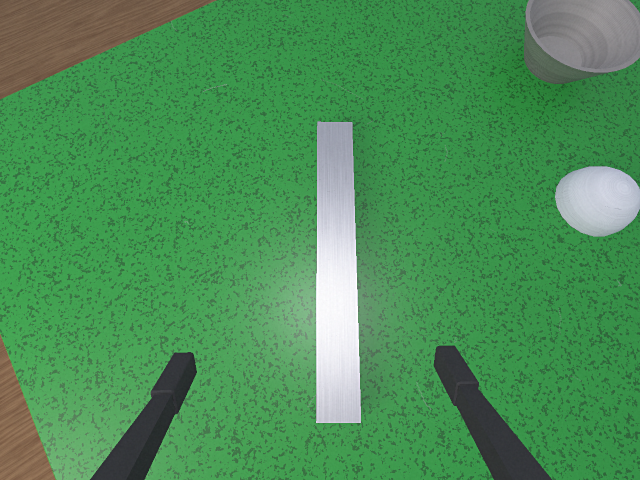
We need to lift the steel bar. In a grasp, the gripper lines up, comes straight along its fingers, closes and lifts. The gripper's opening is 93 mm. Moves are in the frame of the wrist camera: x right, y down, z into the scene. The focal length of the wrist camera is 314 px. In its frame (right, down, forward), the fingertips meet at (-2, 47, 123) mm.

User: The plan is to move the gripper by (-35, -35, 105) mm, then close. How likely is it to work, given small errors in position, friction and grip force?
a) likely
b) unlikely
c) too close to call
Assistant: b

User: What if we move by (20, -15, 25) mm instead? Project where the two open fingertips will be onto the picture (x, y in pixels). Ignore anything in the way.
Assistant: (259, 309) and (457, 304)

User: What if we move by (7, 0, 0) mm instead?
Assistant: (213, 362) and (451, 356)
